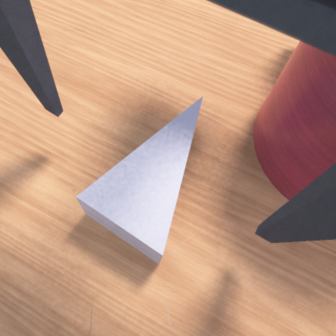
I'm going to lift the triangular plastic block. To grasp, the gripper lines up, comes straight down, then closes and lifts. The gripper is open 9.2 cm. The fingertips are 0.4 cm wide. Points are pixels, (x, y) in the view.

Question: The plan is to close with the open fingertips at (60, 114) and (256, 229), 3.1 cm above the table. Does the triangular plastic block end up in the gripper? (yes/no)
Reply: no
